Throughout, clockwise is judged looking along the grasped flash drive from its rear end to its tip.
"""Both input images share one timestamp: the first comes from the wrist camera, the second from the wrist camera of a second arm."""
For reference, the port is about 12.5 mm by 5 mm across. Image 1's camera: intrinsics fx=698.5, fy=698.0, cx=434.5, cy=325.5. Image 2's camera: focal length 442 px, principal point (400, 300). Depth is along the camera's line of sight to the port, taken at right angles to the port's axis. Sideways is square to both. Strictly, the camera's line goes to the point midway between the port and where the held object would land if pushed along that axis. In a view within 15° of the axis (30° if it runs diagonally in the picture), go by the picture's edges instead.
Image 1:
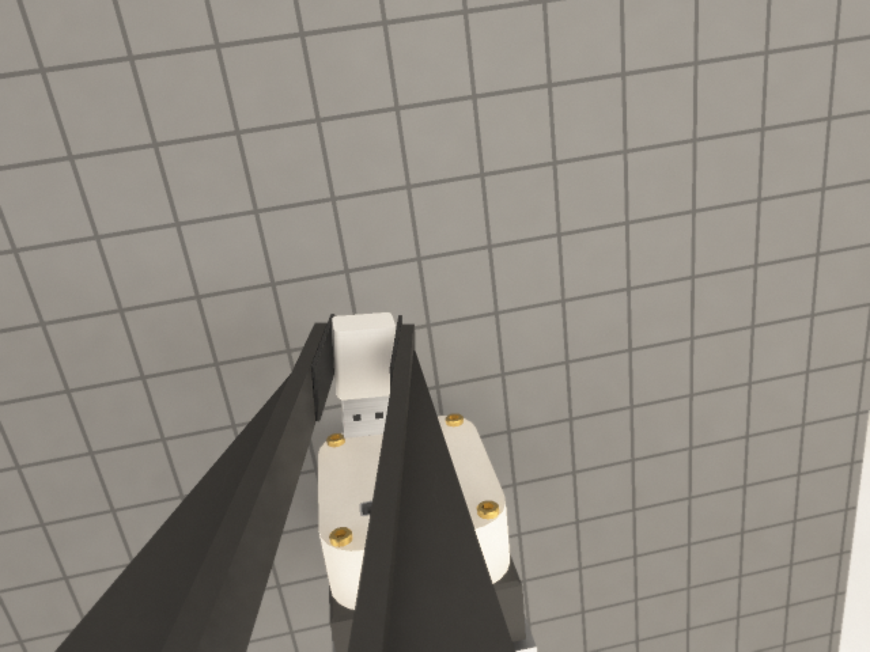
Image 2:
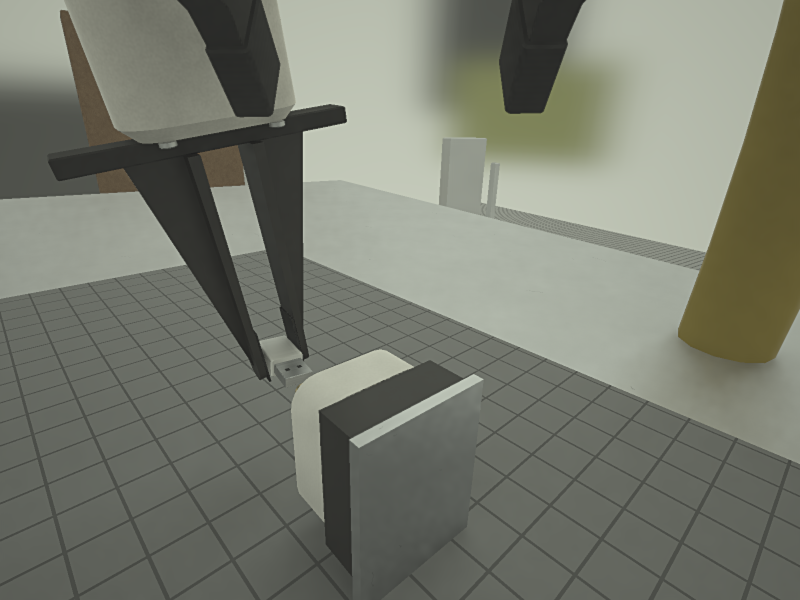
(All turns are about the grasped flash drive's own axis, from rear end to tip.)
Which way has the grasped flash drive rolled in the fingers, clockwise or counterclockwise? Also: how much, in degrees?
Counterclockwise, 13°
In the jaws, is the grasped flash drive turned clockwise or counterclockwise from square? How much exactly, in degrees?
Counterclockwise, 13°
